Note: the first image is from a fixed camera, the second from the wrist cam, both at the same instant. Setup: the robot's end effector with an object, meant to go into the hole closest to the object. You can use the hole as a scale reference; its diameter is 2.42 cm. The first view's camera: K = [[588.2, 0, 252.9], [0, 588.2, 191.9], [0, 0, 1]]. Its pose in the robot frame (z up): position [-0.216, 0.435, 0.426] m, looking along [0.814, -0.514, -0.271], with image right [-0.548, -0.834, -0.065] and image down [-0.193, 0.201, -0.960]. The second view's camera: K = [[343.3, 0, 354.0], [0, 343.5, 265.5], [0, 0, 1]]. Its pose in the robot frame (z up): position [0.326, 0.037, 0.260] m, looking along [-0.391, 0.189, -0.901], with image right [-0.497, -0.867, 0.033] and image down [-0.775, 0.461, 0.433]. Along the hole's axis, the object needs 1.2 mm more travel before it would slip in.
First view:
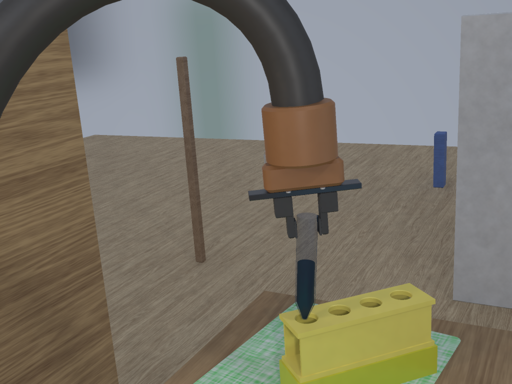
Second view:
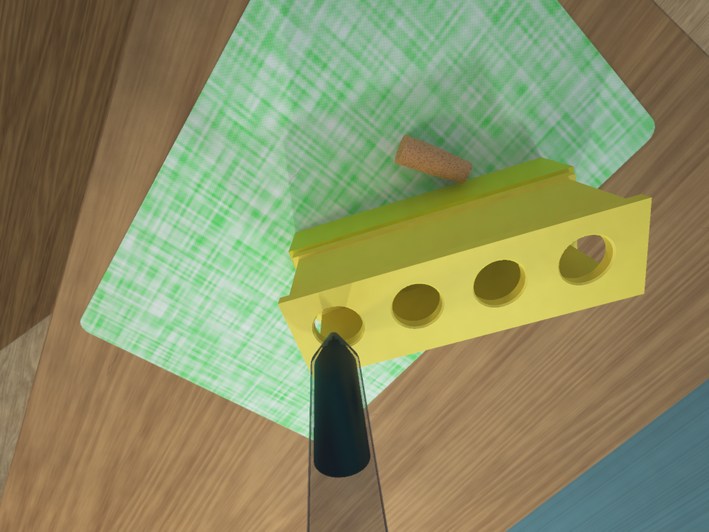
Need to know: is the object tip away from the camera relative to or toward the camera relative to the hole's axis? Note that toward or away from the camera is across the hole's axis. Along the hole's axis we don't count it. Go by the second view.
away
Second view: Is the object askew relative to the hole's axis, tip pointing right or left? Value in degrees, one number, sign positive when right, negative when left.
-4
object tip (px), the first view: (304, 318)
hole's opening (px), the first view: (306, 317)
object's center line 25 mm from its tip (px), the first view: (305, 297)
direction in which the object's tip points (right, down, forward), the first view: [0.00, 0.96, 0.27]
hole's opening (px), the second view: (338, 328)
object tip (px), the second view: (333, 336)
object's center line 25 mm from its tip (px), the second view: (336, 372)
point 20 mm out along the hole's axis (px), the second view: (338, 355)
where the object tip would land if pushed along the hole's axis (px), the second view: (333, 335)
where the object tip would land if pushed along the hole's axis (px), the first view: (304, 319)
